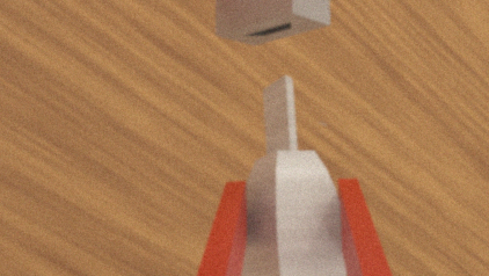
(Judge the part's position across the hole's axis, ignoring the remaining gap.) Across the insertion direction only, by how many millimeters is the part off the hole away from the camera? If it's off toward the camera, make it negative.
+10 mm
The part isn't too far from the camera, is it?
Yes, it is.
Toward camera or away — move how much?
10 mm toward the camera.
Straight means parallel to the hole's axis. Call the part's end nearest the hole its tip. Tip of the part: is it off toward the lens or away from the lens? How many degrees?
Away from the lens, 1.9°
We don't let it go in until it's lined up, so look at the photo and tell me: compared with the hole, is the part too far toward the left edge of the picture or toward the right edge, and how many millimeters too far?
Toward the right edge, 1 mm
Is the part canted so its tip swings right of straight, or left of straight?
Left
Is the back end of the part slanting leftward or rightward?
It slants rightward.
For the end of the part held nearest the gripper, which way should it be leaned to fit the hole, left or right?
left
